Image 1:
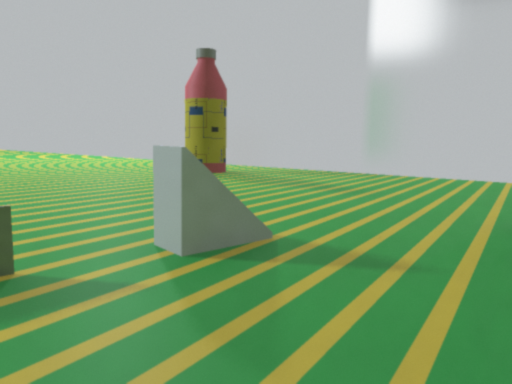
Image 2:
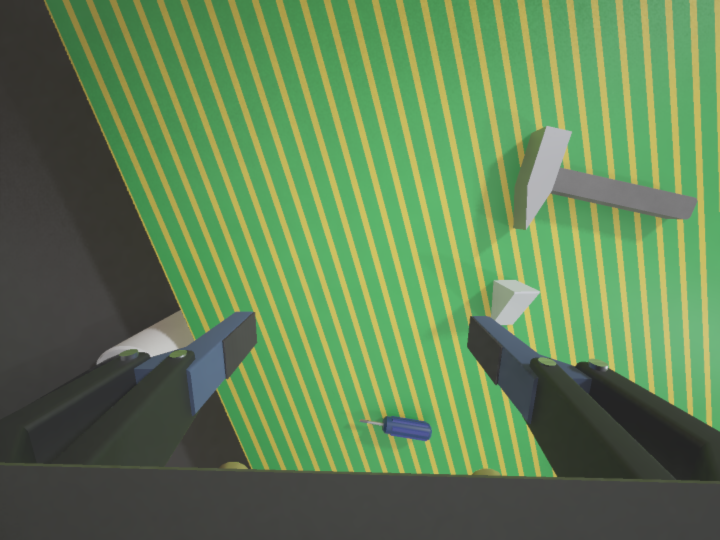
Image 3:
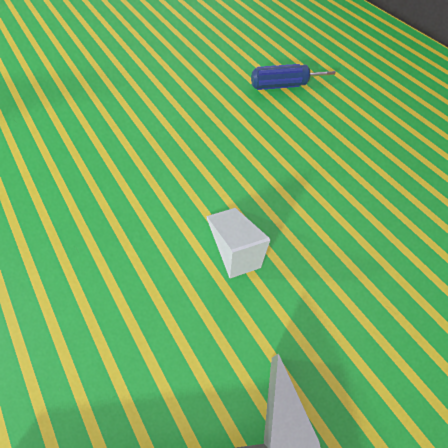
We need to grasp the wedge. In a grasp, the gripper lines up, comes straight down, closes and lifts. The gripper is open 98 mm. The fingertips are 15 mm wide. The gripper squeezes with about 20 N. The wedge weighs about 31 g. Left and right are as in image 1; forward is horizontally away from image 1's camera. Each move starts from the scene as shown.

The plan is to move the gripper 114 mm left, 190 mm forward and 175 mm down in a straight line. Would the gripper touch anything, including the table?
Yes.

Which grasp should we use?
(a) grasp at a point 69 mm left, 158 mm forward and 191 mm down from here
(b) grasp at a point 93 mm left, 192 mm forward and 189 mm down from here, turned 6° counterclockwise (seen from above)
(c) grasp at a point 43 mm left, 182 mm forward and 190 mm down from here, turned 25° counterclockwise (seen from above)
(a)

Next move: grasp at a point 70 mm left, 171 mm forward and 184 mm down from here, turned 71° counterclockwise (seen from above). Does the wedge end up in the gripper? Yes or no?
No

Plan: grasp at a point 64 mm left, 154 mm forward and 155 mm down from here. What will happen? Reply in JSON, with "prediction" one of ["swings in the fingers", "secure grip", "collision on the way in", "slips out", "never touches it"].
{"prediction": "never touches it"}

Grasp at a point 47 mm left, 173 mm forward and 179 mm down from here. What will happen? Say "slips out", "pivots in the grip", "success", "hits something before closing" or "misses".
misses

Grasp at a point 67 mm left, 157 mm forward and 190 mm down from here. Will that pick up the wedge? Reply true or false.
true

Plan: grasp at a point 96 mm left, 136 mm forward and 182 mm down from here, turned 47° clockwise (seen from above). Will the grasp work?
No.
